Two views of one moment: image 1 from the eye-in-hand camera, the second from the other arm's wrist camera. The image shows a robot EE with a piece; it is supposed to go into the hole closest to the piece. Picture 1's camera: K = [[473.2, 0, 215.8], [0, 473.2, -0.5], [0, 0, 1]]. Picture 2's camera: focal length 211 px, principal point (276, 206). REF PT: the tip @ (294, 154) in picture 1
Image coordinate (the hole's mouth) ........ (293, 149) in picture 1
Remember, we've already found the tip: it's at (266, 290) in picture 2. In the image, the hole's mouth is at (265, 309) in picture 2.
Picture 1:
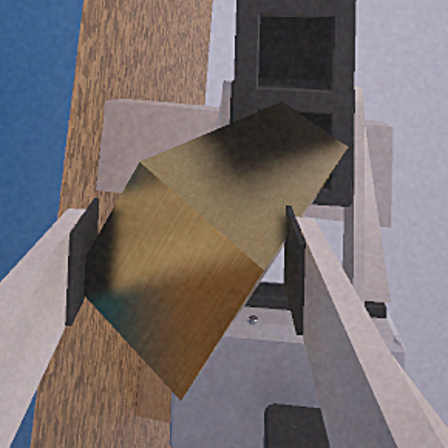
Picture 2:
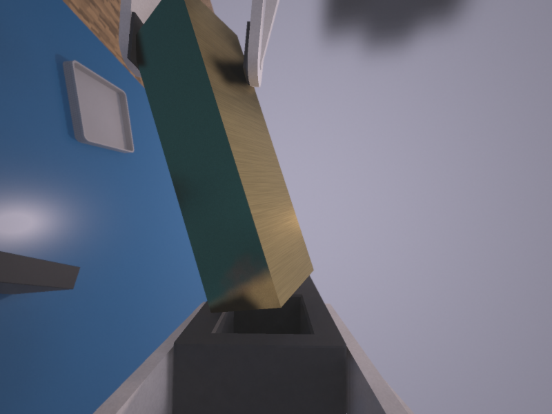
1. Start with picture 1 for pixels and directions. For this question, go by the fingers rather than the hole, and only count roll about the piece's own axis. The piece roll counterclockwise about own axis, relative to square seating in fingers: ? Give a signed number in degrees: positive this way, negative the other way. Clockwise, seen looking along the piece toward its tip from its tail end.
-29.9
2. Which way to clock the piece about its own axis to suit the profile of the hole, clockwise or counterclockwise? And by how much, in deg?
counterclockwise, 29.4 degrees
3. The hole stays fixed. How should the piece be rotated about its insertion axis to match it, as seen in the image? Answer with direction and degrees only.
counterclockwise 29.4 degrees
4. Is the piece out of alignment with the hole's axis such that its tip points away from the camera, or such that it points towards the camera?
away
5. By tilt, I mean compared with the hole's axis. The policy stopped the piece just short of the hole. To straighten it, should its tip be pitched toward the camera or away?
Its tip should be pitched toward the camera.
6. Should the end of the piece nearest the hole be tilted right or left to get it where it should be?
left
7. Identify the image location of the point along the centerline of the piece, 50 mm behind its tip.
(264, 181)
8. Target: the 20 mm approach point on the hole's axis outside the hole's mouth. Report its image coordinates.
(296, 160)
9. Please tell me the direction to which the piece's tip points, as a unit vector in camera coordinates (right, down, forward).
[0.39, 0.09, 0.92]
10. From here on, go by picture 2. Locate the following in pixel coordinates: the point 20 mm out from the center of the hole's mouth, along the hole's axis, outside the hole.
(266, 267)
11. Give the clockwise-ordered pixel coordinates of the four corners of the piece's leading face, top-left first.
(210, 313), (257, 279), (313, 270), (281, 307)
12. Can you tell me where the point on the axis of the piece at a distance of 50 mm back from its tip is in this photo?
(235, 191)
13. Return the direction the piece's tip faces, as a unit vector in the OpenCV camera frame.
[0.31, 0.95, -0.06]
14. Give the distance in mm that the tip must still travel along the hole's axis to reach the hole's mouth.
9.5 mm
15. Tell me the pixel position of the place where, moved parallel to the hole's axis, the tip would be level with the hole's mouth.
(265, 309)
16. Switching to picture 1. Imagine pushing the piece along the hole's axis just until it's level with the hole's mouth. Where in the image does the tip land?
(293, 149)
